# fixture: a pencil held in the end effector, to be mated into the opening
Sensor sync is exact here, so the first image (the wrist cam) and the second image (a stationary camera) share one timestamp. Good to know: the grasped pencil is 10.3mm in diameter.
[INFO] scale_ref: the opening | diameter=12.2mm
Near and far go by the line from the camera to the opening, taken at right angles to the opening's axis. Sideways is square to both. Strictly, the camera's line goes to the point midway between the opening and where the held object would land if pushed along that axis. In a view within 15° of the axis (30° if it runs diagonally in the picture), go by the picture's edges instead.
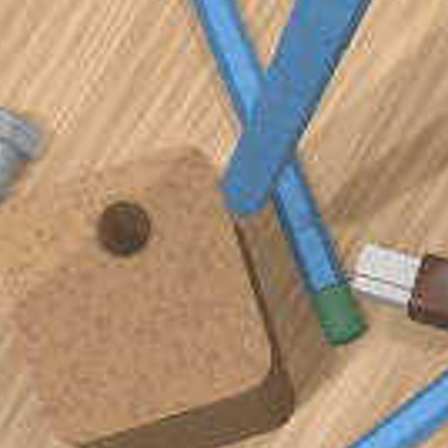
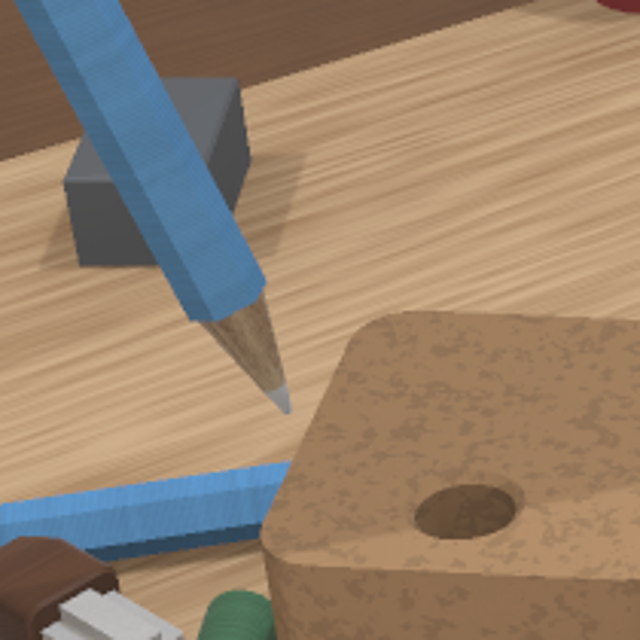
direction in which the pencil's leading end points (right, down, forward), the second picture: [0.31, 0.82, 0.48]
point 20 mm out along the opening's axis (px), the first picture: (98, 192)
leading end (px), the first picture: (230, 223)
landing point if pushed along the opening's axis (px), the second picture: (295, 453)
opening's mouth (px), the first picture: (122, 226)
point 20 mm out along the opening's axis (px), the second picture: (447, 367)
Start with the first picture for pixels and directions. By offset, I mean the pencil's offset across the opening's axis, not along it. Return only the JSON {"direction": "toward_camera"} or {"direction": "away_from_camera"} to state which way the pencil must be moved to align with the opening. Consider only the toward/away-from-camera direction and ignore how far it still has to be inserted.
{"direction": "away_from_camera"}
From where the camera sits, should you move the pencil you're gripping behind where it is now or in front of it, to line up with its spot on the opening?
Behind
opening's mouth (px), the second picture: (464, 504)
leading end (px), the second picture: (288, 412)
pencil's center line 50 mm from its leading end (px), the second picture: (98, 59)
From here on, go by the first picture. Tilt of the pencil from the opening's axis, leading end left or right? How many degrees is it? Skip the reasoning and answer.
left, 19 deg
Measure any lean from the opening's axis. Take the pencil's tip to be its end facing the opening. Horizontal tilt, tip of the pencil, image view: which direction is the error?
Left
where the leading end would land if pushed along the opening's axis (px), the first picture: (235, 233)
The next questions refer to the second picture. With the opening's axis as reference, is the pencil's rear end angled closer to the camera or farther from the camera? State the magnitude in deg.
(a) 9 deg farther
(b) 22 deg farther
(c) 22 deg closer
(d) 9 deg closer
a
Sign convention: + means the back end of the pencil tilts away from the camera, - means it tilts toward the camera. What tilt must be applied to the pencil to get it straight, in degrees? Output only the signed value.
-9
